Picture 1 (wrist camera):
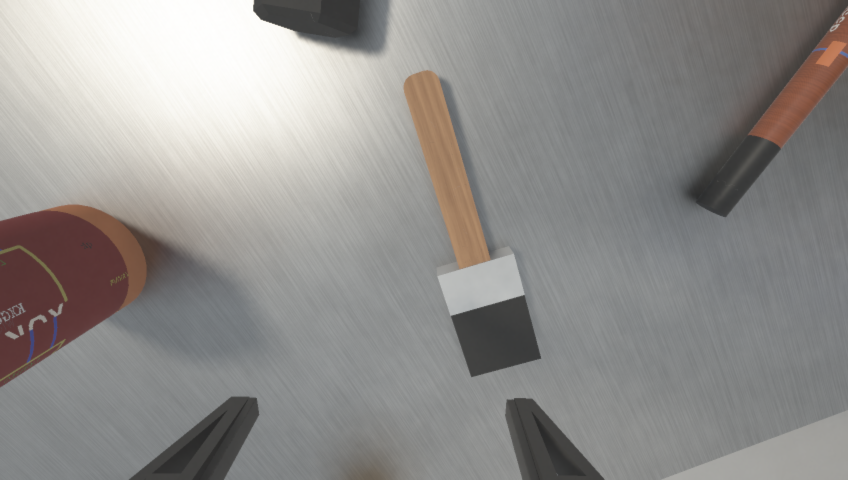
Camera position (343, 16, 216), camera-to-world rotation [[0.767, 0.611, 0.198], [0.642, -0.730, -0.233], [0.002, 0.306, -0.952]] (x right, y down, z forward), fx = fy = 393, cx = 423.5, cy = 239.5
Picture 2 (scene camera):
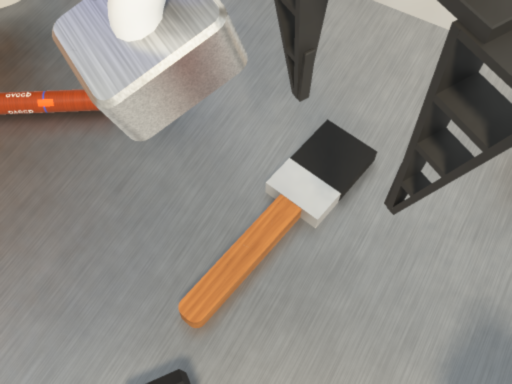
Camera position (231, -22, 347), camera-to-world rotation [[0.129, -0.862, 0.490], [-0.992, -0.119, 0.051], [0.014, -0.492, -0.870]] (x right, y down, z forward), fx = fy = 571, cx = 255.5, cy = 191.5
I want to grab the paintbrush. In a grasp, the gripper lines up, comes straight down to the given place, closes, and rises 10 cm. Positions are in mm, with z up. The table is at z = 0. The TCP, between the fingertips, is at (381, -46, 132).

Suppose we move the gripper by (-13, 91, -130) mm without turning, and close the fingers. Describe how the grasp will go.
A finger hits the paintbrush on the way in.
